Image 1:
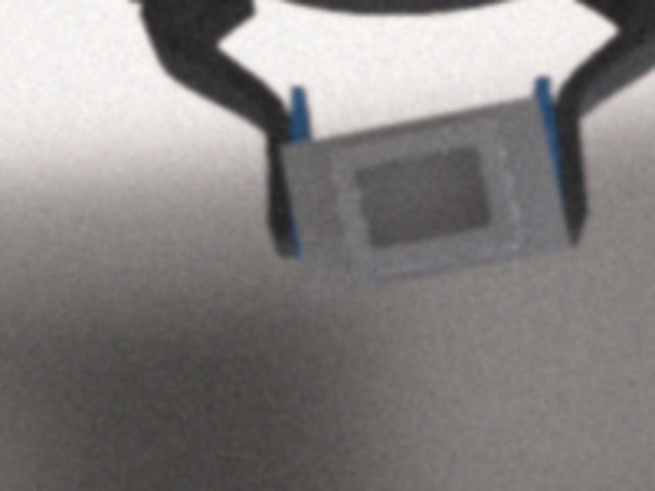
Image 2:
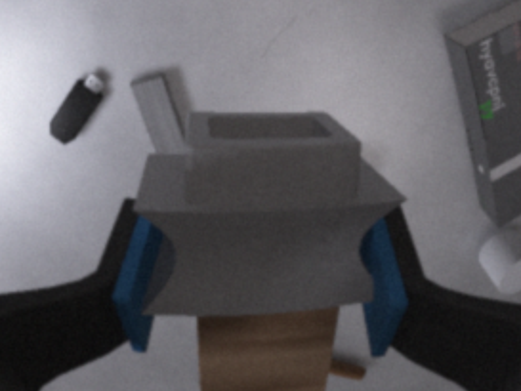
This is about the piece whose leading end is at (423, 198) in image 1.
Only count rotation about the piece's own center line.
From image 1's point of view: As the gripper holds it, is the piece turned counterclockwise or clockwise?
counterclockwise

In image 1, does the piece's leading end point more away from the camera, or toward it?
toward

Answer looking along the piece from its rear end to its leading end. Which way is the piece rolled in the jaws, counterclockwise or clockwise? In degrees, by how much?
9.1° clockwise
